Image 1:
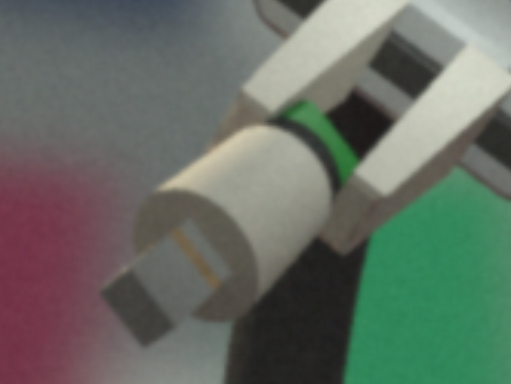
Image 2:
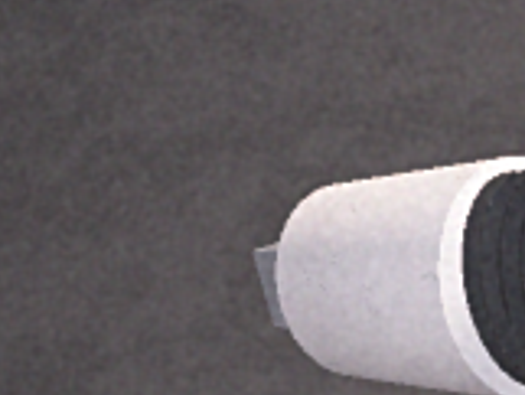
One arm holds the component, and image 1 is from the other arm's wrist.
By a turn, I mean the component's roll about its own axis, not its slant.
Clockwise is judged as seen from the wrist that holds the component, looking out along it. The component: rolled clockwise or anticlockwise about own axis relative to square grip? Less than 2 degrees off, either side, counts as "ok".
Anticlockwise
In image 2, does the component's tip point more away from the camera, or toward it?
Away
